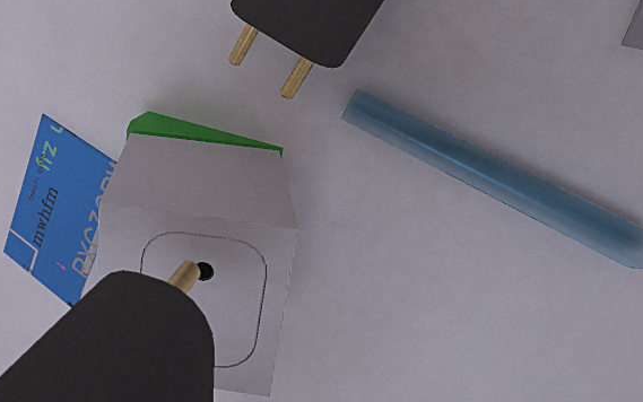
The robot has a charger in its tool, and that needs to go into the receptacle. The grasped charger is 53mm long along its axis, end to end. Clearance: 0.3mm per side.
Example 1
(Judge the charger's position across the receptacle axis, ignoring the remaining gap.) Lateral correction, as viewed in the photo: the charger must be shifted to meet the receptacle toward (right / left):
Right
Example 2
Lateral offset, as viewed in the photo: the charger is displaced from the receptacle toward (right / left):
Left
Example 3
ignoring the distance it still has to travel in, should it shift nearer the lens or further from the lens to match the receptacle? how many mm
further from the lens, 19.9 mm
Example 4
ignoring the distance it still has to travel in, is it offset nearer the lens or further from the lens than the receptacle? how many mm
nearer the lens, 19.9 mm
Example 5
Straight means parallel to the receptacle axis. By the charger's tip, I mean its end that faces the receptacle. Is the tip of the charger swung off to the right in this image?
Yes.
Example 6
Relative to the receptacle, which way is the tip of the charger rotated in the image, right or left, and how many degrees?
Right, 21 degrees
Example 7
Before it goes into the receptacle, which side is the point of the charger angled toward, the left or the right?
It's angled toward the right.
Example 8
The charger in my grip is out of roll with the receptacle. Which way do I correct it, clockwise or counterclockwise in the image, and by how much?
Clockwise, by 5°.
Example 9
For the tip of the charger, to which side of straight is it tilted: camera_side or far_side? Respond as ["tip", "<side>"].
["tip", "far_side"]
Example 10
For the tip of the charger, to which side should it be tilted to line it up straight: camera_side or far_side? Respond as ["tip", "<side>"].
["tip", "camera_side"]
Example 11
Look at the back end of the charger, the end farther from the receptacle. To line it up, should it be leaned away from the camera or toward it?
Away
